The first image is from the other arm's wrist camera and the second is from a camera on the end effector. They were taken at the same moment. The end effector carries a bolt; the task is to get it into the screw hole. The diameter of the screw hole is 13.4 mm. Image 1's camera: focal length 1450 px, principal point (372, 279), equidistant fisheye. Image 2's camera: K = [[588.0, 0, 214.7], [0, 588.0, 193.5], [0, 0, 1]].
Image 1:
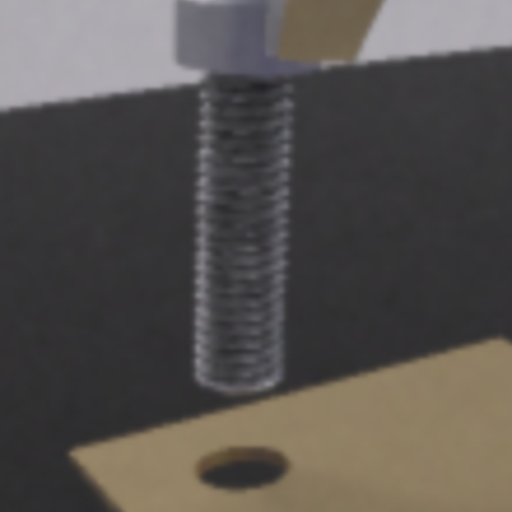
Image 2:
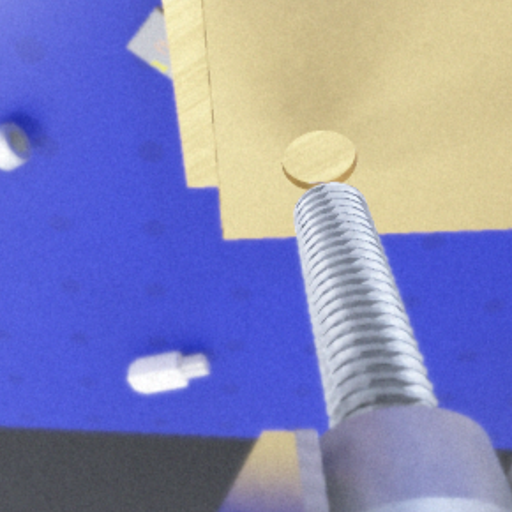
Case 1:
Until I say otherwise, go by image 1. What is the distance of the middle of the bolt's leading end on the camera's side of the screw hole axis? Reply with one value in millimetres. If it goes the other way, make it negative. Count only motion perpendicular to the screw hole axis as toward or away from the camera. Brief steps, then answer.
Image 1: tip at (238, 377), screw hole at (242, 467)
Image 2: tip at (329, 210), screw hole at (319, 161)
Let g be the gap along the axis, d the offset away from image 1's camera, and s the offset to the right in image 1
s ≈ 0.4 mm
In image 1 it looks 12.2 mm out along the axis: 0.89 g + 0.45 d = 12.2
In image 2 it looks 0.1 mm across the axis (right is positive): -0.82 d + 0.57 s = 0.1
Solving: g = 13.6 mm, d = 0.2 mm
Answer: -0.2
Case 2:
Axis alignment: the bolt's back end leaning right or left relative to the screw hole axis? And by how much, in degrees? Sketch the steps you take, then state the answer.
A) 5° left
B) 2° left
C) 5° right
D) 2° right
Tip at (238, 377)
50 mm back along its center line: (250, 5)
If it were straight, that would be at (214, 6)
The difference has a component of 35.9 px right
At about 8.04 px/mm, that's 35.9 / 8.04 = 4.5 mm
Its back end leans asin(4.5 / 50) = 5° that way, so its tip points left
Answer: C
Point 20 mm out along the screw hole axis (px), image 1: (232, 333)
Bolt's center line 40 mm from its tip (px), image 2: (389, 437)
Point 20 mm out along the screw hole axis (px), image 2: (334, 240)
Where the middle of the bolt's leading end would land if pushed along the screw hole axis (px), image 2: (320, 160)
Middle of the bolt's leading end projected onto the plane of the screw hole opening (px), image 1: (244, 467)
